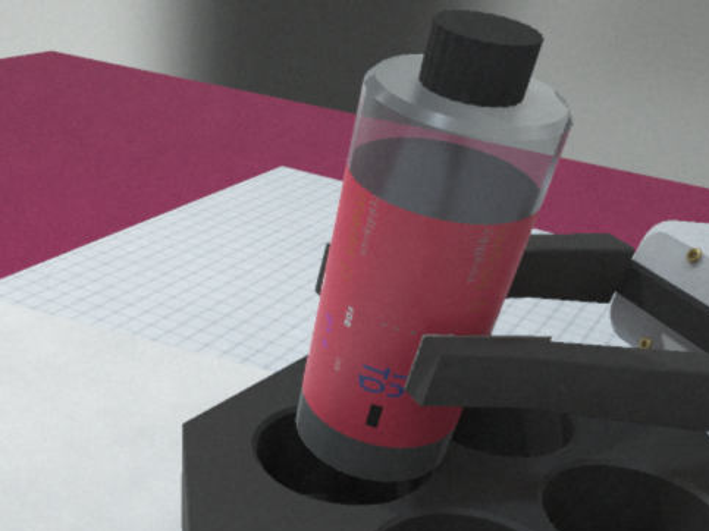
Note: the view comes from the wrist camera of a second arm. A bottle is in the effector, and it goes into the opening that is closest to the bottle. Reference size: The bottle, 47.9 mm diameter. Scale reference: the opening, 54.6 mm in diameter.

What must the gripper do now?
Tilt the bottle's top 4 deg to the left and 6 deg away from the viewer, pivoting on its leading end. Move the bottle 8 mm to the left and 5 mm toward the viewer. Then slide it straight in.
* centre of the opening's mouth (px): [342, 449]
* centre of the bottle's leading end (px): [369, 433]
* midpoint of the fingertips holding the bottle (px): [370, 317]
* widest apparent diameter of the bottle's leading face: 139 px
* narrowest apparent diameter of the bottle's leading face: 86 px
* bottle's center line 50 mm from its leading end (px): [411, 292]
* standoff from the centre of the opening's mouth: 4 mm
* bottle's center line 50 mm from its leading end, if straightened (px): [398, 281]
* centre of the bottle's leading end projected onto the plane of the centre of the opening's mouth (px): [367, 444]
